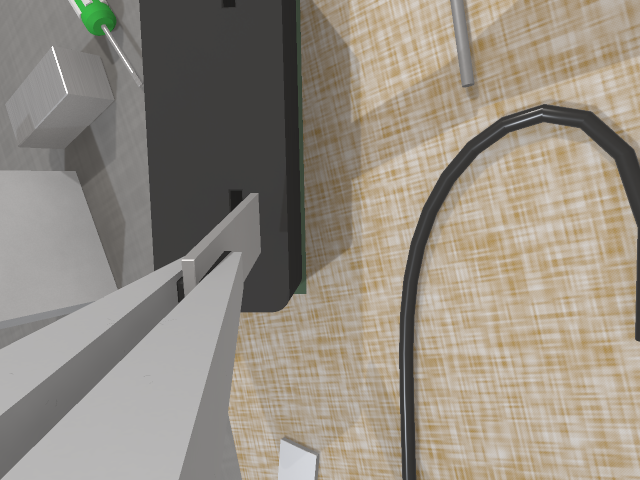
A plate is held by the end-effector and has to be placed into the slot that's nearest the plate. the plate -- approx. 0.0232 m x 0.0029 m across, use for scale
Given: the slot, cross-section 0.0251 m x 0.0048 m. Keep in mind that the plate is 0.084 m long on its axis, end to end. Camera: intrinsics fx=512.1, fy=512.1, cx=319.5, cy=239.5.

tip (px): [255, 222]
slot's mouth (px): [236, 221]
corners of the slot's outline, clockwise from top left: [230, 190], [241, 190], [243, 251], [232, 251]
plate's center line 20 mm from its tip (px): [246, 236]
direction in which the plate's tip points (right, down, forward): [0.05, -0.26, 0.96]
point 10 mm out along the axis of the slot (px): [230, 223]
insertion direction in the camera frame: [0.08, -0.11, 0.99]
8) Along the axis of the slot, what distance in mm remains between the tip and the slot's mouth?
Hard to tell from nearly end-on: probably 2 to 25 mm. A look from the side would help.
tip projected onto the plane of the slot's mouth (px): [262, 220]
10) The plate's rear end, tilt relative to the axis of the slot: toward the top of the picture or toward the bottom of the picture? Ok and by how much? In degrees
9 degrees down
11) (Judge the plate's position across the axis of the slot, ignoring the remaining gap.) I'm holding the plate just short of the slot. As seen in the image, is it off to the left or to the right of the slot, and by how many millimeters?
To the right, 10.5 mm
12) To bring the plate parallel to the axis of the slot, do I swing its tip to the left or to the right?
right
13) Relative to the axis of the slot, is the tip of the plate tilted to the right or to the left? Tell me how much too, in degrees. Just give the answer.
2 degrees left
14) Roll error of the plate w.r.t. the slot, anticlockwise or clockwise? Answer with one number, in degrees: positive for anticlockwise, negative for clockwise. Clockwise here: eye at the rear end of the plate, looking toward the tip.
-1
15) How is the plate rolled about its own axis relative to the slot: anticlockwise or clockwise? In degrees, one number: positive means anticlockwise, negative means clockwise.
-1
